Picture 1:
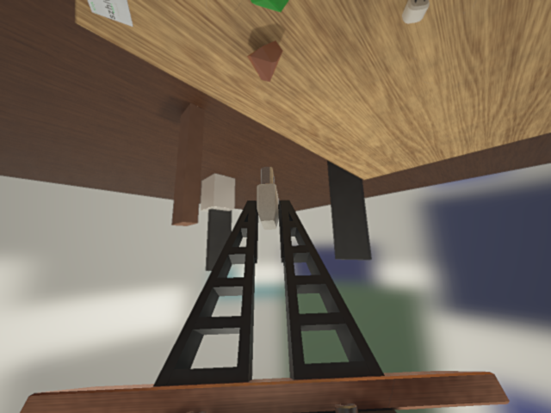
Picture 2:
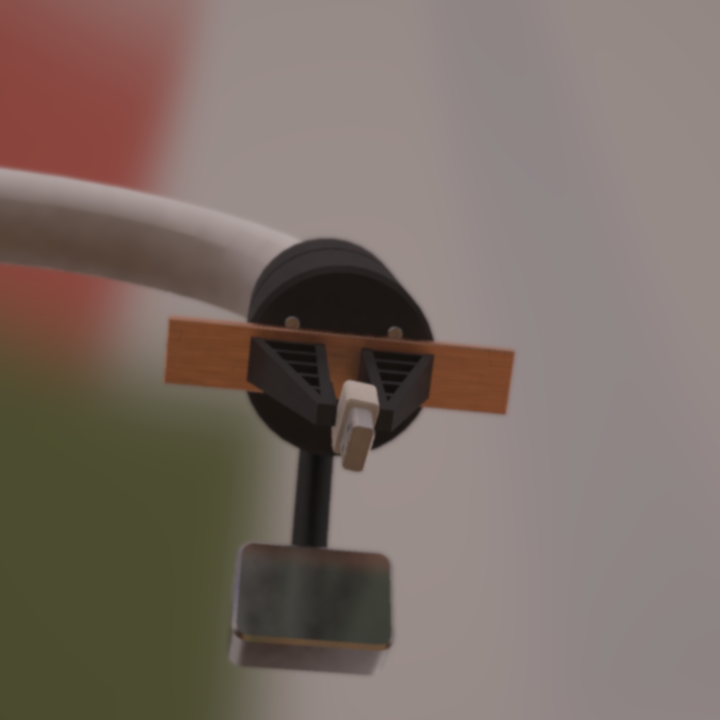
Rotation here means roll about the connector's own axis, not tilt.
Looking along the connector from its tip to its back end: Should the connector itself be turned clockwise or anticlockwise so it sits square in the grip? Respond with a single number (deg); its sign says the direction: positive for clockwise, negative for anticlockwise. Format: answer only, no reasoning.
-7
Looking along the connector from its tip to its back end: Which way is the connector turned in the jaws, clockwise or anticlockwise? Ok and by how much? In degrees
7° clockwise
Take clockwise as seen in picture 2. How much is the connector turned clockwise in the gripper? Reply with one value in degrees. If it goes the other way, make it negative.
+7
